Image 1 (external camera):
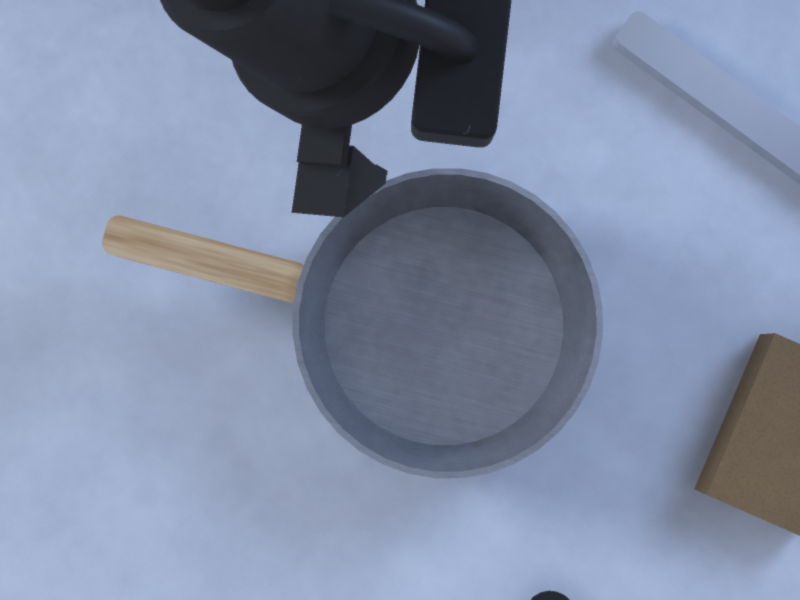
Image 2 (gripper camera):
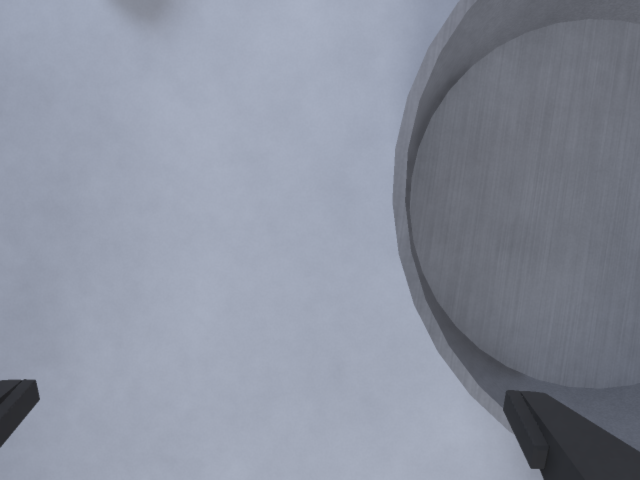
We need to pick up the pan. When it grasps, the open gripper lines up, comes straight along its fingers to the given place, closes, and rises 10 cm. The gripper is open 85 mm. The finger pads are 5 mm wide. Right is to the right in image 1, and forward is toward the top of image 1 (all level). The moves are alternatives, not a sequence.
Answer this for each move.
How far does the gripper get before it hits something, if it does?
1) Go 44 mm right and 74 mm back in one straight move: All the way
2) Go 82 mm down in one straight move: About 49 mm
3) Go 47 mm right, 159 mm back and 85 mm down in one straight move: About 163 mm
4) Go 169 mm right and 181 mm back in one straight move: All the way
